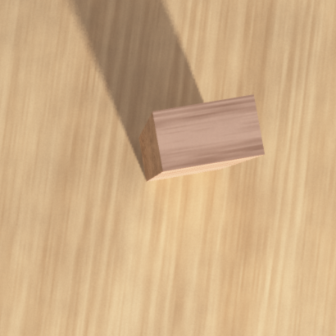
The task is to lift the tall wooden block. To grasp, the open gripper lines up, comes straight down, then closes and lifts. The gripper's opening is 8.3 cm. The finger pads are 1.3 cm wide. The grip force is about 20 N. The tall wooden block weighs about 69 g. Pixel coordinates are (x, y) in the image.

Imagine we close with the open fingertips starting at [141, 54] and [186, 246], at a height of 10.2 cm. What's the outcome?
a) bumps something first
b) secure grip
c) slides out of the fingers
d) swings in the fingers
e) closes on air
b
